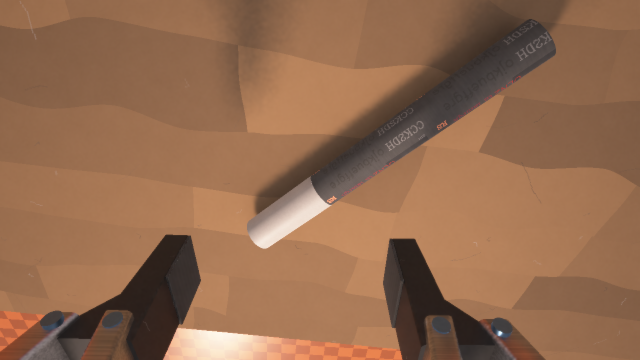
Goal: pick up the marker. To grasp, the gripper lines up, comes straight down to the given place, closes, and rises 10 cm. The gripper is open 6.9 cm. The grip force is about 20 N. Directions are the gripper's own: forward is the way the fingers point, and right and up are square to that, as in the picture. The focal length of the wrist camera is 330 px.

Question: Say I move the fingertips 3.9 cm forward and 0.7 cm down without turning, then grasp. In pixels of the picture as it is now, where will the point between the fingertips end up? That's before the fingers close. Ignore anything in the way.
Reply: [298, 213]

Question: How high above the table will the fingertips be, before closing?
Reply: 0.7 cm

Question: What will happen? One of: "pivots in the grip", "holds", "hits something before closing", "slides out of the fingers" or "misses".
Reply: holds

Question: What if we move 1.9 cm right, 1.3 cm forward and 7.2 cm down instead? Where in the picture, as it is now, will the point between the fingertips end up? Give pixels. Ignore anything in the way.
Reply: [334, 348]

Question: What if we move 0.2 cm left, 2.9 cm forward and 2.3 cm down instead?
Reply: [292, 253]

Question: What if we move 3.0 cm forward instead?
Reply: [296, 212]

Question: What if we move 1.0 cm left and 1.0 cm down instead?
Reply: [266, 279]

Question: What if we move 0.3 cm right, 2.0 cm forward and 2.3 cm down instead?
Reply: [302, 268]

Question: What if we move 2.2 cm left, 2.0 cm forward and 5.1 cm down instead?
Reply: [252, 307]
